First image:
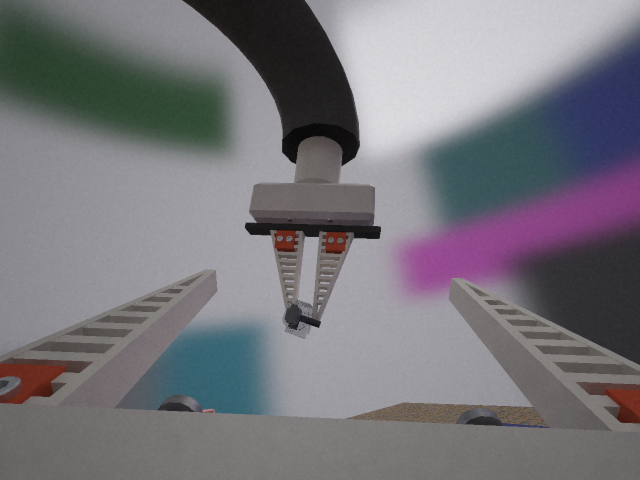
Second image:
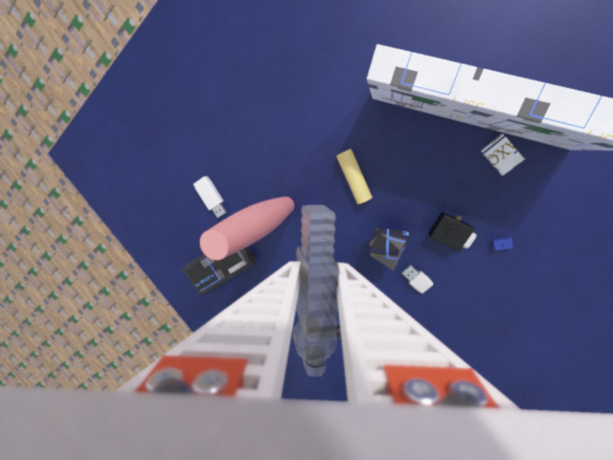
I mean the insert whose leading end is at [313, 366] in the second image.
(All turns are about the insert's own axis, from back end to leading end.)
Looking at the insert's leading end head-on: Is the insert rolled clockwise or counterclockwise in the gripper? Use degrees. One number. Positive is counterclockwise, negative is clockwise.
-14
